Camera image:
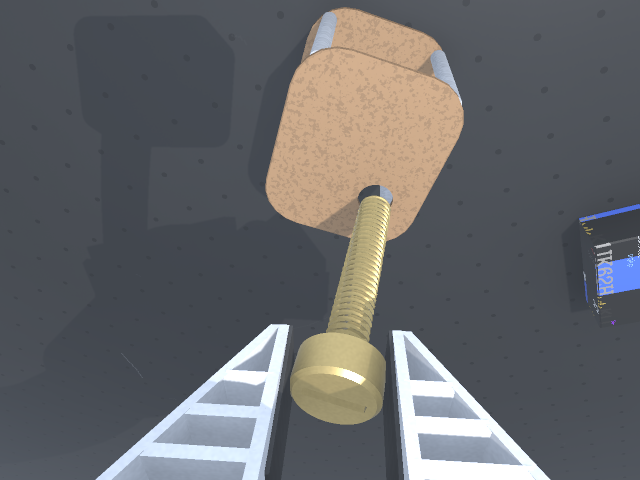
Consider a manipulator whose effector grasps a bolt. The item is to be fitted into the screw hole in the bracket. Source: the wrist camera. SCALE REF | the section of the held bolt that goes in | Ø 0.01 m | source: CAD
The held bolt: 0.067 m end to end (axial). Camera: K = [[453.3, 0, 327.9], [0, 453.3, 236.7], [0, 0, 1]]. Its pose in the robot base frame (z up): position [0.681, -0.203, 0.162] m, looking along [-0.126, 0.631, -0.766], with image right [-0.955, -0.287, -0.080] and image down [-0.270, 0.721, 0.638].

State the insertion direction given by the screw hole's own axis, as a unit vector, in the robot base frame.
[0.00, 0.00, -1.00]
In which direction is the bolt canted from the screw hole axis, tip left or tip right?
Right
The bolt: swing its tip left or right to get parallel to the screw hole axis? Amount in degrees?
Left, 6.9°
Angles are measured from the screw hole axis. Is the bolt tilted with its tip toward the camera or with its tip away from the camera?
It's tilted 1.7° with its tip away from the camera.
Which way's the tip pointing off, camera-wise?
Away from the camera.
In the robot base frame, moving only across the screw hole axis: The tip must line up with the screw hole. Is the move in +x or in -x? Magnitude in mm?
0 mm
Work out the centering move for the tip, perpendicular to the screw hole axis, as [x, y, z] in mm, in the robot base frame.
[-0.1, 0.2, 0.0]
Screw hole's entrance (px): [375, 199]
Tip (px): [375, 208]
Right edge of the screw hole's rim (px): [393, 199]
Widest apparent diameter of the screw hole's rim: 35 px
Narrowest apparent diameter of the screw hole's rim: 29 px
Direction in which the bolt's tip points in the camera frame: [0.20, -0.61, 0.77]
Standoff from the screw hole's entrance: 5 mm
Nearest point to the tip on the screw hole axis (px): [375, 208]
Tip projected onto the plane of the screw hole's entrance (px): [375, 199]
